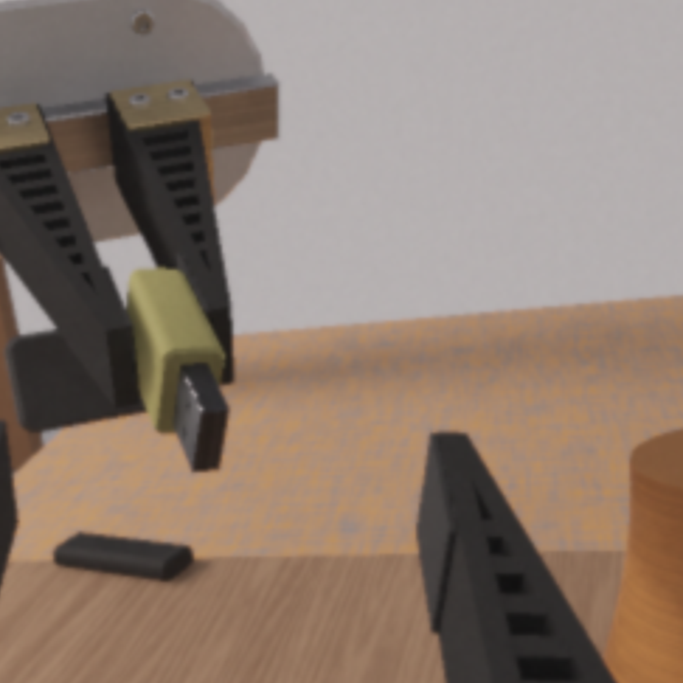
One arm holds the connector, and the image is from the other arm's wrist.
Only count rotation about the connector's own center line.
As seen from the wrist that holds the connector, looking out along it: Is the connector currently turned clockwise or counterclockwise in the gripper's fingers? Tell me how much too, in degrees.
Counterclockwise, 10°
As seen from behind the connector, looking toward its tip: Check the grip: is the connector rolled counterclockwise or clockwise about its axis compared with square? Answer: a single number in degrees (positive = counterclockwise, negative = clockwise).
10
